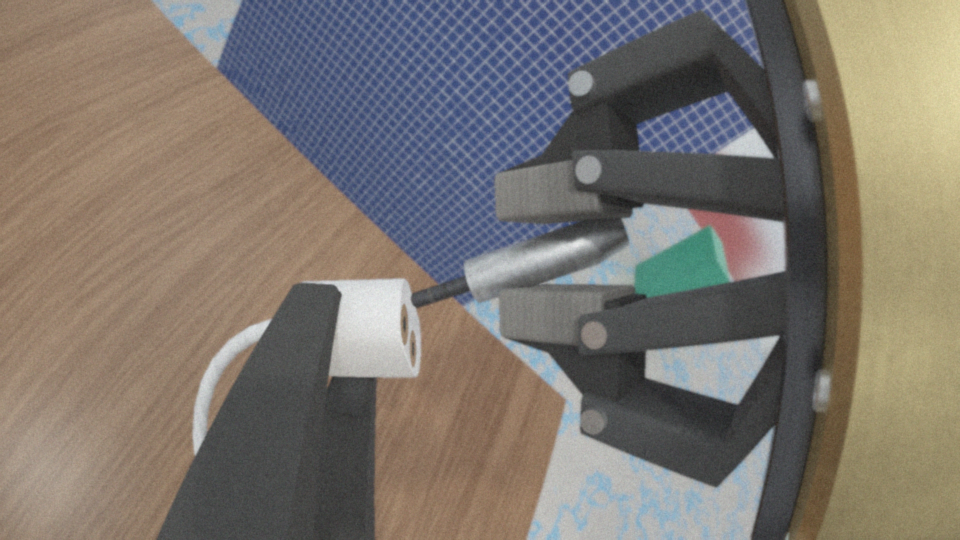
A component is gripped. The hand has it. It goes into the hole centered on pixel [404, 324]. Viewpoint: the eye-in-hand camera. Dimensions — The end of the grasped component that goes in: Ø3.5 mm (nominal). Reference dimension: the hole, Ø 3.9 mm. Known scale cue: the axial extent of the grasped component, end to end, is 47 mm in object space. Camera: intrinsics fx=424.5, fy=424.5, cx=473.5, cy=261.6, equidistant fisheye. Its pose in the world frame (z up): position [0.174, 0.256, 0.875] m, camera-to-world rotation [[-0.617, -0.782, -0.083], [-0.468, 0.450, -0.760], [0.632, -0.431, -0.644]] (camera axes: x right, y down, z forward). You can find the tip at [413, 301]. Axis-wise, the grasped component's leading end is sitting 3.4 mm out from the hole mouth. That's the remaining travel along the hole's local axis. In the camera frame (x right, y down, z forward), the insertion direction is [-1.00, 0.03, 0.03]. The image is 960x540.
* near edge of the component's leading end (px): [411, 301]
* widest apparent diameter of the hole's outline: 17 px
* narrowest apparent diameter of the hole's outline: 3 px
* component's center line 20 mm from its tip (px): [500, 272]
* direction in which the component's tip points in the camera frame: [-0.93, 0.31, 0.21]
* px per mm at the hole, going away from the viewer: 0.8
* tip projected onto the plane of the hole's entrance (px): [397, 301]
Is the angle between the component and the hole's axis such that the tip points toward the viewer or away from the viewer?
away
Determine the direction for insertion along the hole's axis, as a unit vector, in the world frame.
[0.59, 0.46, -0.66]
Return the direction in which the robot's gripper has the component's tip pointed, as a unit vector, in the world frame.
[0.31, 0.41, -0.86]
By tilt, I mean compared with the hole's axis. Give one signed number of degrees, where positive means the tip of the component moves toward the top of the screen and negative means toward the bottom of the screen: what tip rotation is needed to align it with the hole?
15
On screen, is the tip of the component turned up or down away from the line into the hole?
down
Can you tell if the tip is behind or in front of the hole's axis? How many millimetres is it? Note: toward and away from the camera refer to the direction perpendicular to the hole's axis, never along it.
in front, 6.9 mm
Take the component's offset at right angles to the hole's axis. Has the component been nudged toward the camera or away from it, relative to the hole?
Toward it
